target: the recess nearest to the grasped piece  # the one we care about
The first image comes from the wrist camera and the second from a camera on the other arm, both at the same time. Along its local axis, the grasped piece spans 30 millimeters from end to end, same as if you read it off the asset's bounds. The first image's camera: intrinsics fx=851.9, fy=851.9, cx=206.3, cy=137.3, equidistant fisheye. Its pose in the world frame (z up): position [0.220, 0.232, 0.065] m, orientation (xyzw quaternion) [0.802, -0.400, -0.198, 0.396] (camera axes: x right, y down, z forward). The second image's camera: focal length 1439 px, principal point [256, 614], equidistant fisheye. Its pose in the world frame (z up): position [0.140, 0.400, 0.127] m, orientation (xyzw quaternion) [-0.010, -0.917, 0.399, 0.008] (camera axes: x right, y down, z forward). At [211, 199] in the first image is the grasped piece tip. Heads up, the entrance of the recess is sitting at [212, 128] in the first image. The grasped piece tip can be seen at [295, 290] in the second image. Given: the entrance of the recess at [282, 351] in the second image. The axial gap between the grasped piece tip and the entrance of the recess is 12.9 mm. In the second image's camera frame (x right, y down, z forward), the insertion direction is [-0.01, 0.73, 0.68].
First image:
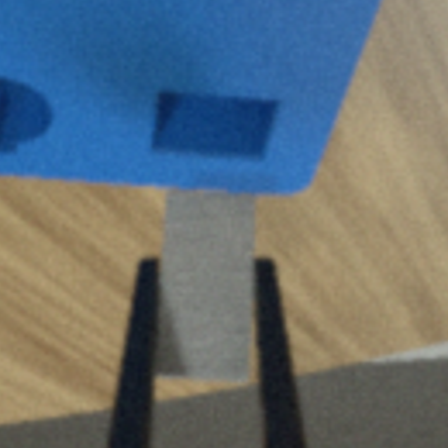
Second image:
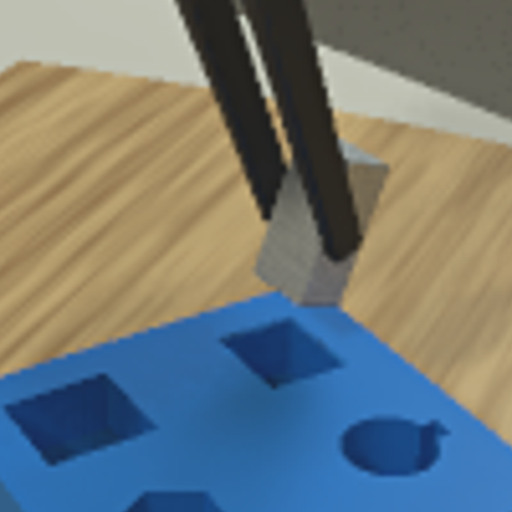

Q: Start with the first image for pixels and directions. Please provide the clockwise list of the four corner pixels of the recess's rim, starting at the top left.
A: [159, 93], [277, 103], [260, 159], [151, 151]
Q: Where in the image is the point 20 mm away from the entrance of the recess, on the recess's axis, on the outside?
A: [213, 227]
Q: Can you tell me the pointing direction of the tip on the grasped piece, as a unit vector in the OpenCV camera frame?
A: [0.05, -0.95, 0.30]
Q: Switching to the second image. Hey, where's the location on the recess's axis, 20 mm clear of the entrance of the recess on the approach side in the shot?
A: [284, 261]
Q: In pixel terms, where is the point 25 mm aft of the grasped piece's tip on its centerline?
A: [337, 171]
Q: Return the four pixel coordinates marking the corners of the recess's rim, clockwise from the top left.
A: [221, 339], [290, 317], [344, 363], [273, 386]
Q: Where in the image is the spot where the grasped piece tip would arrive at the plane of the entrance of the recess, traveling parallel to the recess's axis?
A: [293, 347]
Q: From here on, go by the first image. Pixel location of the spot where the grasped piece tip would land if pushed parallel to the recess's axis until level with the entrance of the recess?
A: [210, 138]
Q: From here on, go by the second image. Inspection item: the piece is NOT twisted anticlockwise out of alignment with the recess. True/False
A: False
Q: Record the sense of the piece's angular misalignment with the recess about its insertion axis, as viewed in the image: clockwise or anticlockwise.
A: anticlockwise
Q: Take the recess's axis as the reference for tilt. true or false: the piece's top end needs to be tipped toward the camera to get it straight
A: true
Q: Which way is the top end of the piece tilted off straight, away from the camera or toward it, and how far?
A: Away from the camera, 11 degrees
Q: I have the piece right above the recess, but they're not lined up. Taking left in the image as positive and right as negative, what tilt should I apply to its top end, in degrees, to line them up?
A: 17°
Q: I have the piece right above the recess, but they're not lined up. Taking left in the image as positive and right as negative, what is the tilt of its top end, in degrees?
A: -17°
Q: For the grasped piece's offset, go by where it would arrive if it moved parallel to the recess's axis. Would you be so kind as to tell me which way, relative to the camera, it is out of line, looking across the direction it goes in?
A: Away from the camera
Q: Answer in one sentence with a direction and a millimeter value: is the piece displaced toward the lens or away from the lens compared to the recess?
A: It is displaced 1.6 mm away from the lens.
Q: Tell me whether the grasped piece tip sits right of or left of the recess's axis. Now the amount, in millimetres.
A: Right, 2.3 mm
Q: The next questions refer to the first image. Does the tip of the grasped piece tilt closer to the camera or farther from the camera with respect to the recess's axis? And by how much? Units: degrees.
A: Closer, 20°
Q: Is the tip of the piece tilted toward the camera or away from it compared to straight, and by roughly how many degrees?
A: Toward the camera, 20°
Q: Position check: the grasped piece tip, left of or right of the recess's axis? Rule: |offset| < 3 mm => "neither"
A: neither
